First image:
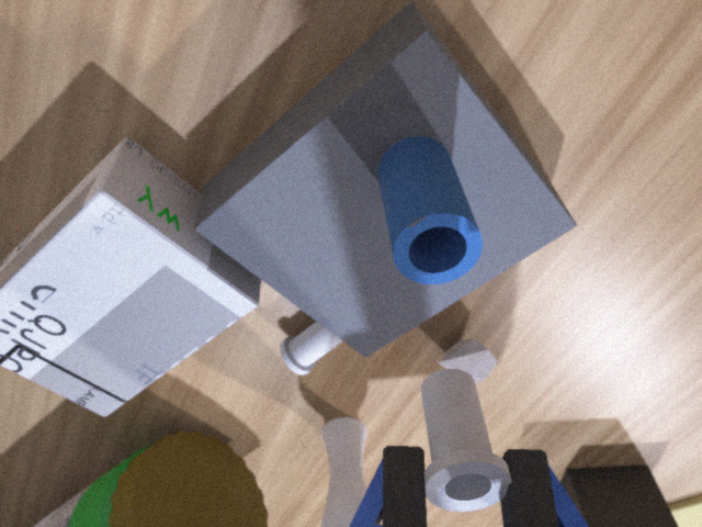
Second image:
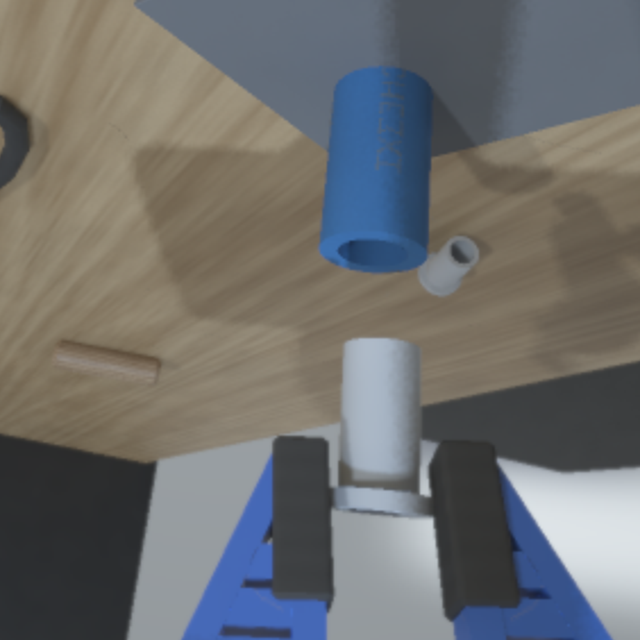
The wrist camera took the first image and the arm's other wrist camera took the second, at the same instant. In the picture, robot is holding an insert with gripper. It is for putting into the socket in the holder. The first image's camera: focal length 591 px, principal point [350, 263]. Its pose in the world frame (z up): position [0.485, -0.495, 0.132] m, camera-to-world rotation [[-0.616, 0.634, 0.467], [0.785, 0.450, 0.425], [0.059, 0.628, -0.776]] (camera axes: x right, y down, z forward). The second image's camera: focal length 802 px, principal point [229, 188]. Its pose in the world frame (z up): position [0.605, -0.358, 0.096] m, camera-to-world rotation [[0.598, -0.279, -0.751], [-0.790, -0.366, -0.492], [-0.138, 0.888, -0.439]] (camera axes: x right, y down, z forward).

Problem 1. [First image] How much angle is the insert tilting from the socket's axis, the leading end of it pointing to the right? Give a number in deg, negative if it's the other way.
1.4

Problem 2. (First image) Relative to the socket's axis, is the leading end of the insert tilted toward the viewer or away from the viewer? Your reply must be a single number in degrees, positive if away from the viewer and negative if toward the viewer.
2.6

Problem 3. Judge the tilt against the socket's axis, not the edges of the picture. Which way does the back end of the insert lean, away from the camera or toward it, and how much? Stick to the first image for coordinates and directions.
Toward the camera, 2.6 degrees.

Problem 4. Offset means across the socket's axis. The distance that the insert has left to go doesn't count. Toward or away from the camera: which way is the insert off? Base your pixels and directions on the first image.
Away from the camera

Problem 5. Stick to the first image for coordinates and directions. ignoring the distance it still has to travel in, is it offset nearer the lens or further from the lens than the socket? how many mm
further from the lens, 14.7 mm
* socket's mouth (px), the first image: [437, 250]
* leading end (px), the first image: [447, 387]
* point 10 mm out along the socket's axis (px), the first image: [448, 287]
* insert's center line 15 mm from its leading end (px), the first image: [463, 463]
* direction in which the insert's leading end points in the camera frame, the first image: [-0.02, -0.60, 0.80]
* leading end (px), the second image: [381, 347]
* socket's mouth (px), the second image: [372, 253]
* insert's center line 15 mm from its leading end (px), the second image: [378, 474]
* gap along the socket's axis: 18.9 mm
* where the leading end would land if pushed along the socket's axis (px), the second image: [389, 211]
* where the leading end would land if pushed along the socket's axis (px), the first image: [430, 311]

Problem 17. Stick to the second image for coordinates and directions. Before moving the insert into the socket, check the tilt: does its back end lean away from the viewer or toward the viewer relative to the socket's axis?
away
